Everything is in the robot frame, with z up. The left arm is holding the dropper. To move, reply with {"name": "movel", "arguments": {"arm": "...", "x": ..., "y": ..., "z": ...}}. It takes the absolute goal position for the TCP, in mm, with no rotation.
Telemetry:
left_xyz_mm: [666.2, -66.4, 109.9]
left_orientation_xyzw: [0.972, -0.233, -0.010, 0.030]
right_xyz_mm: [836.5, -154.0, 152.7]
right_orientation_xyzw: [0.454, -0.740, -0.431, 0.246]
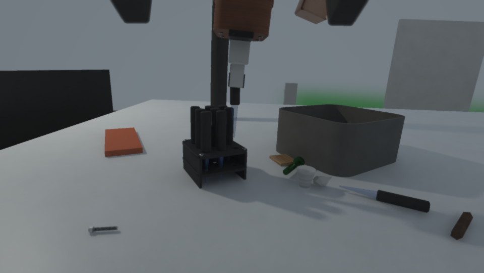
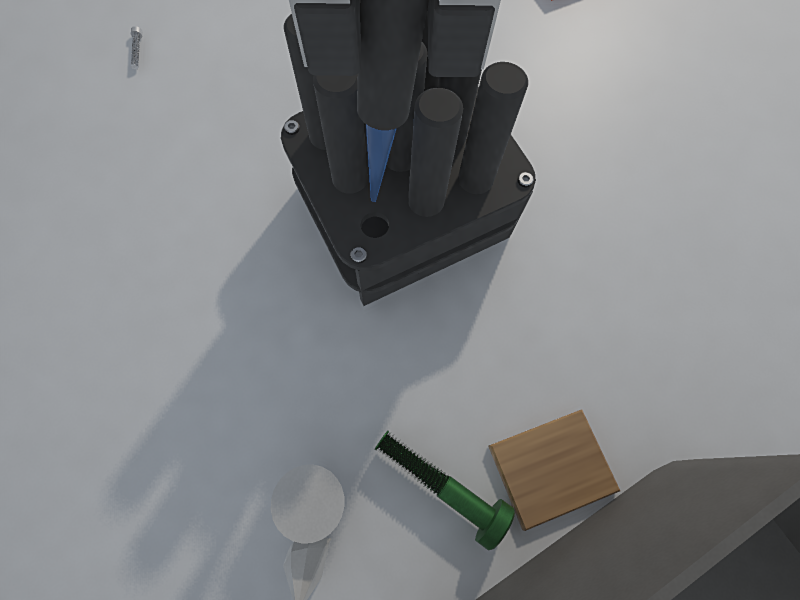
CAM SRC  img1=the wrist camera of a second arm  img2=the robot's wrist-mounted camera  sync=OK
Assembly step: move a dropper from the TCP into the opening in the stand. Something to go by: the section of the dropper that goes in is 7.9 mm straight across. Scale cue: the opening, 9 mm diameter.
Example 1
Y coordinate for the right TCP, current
-154.0
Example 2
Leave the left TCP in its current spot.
{"name": "movel", "arguments": {"arm": "left", "x": 666.2, "y": -66.4, "z": 109.9}}
